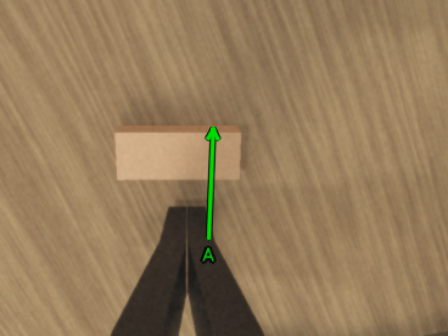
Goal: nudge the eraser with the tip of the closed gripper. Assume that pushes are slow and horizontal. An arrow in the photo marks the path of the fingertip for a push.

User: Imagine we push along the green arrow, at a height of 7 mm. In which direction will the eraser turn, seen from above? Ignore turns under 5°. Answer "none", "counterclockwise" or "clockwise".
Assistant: counterclockwise
